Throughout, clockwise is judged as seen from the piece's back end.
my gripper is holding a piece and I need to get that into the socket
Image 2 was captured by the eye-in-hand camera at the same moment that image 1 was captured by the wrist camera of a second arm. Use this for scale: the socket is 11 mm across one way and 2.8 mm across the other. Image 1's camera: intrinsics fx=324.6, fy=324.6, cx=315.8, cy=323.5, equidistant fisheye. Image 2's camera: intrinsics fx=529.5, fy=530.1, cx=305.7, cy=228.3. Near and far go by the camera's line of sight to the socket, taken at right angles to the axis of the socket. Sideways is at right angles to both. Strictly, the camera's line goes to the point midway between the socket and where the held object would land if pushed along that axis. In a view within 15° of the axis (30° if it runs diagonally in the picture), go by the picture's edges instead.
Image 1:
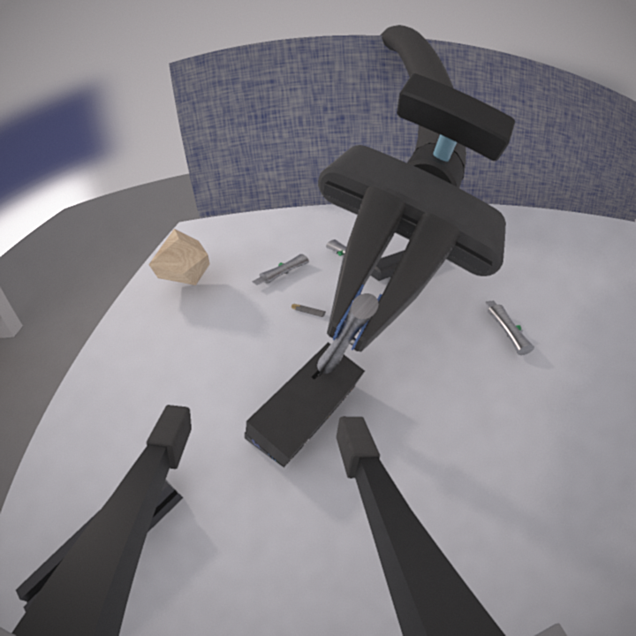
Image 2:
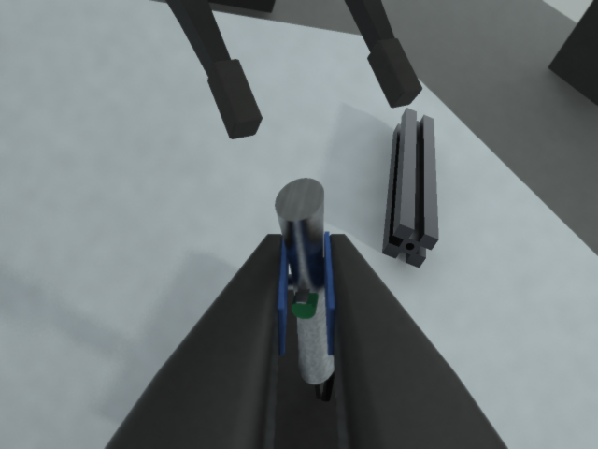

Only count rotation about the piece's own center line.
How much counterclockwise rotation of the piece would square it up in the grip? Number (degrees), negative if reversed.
9
